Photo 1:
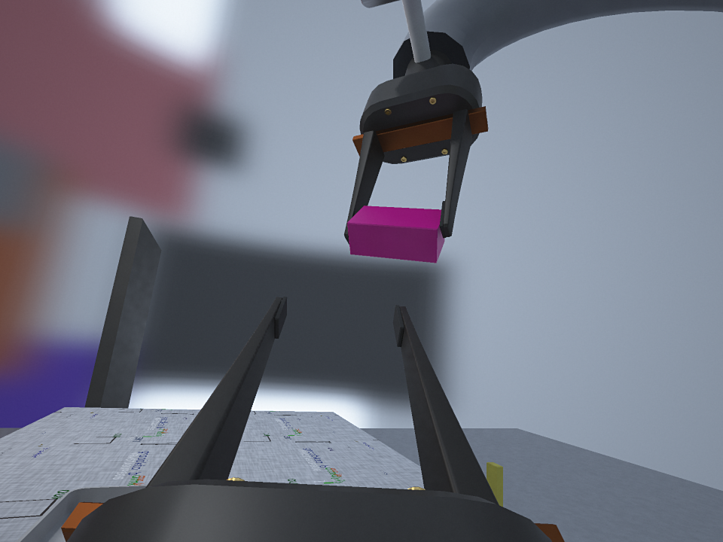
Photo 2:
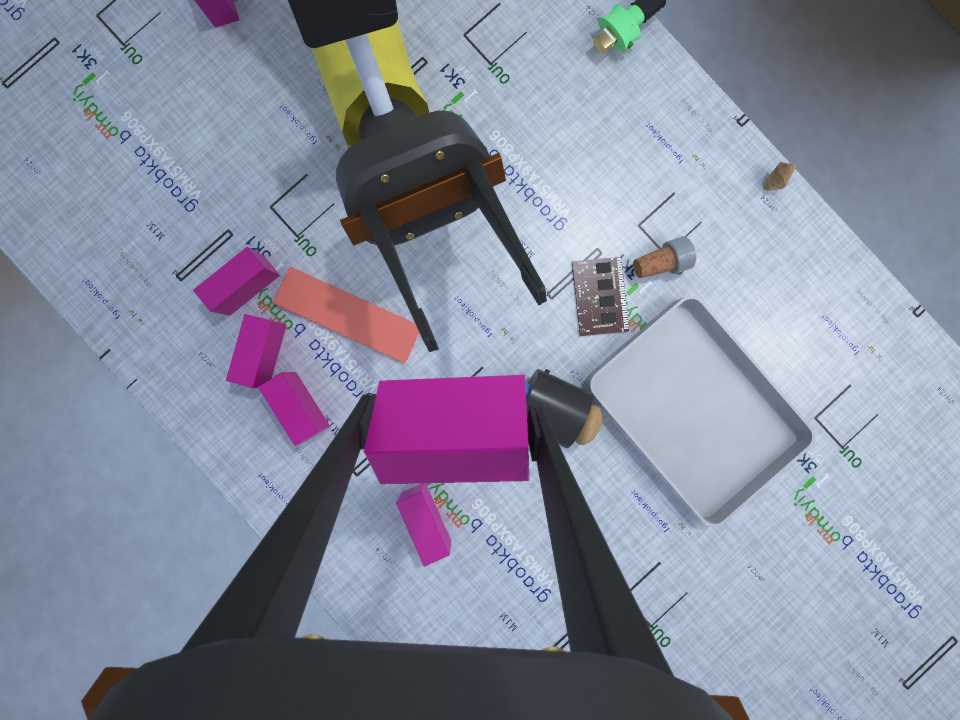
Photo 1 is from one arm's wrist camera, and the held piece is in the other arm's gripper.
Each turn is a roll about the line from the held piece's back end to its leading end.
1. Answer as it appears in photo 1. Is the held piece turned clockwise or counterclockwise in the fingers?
clockwise
